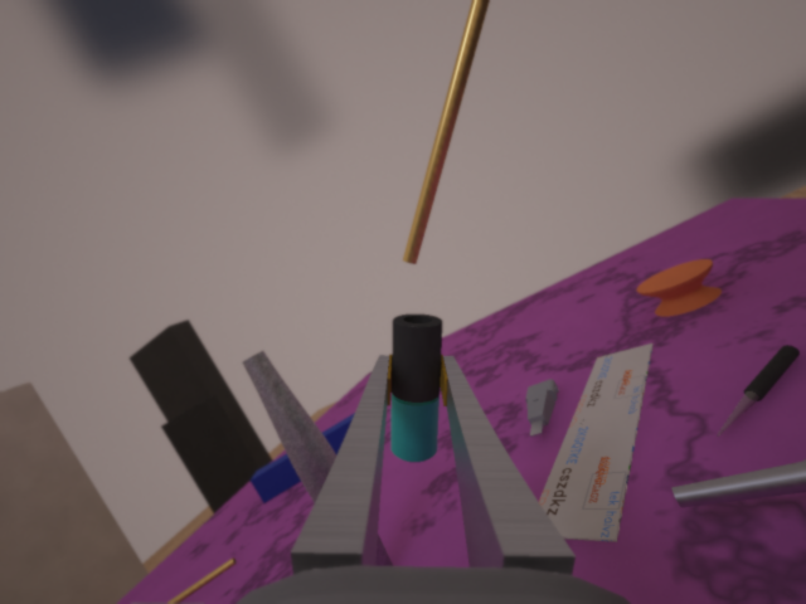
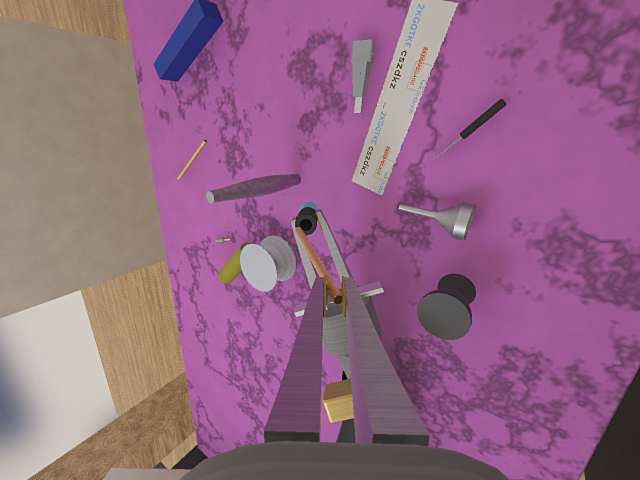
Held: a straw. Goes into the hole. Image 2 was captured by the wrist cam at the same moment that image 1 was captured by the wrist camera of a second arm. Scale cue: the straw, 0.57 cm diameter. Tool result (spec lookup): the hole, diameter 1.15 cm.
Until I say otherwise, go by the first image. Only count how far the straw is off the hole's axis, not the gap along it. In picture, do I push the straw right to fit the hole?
Yes
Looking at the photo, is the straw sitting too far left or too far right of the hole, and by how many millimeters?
Too far left, 3.8 mm
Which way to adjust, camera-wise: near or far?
Near.
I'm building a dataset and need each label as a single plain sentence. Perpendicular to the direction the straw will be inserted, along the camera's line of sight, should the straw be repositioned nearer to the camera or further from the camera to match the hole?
It should be repositioned nearer to the camera.
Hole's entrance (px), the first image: (417, 319)
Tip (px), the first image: (409, 261)
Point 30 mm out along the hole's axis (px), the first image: (419, 243)
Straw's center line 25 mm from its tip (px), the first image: (426, 198)
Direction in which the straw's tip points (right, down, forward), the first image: [-0.25, 0.92, 0.31]
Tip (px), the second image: (298, 230)
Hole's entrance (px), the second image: (305, 224)
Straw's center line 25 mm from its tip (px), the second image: (304, 239)
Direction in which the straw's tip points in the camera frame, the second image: [-0.23, -0.32, 0.92]
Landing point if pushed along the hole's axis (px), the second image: (300, 223)
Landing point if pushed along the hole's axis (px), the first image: (408, 317)
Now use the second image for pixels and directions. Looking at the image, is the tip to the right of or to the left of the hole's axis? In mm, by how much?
4.9 mm left
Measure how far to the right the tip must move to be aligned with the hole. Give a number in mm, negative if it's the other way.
4.9
